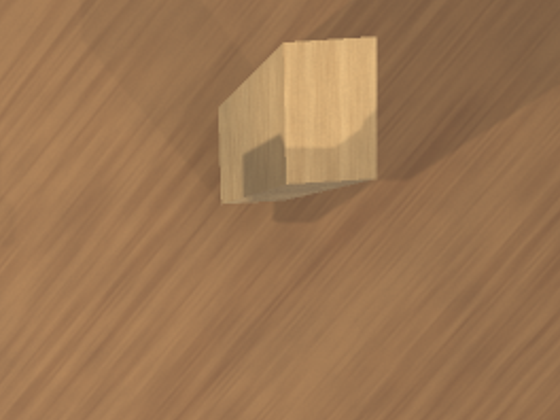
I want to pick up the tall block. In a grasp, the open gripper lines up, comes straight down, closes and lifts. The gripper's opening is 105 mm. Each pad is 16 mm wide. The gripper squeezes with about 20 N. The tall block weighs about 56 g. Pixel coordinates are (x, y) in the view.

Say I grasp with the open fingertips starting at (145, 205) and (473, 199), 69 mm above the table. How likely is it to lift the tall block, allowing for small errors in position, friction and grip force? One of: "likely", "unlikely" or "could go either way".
likely
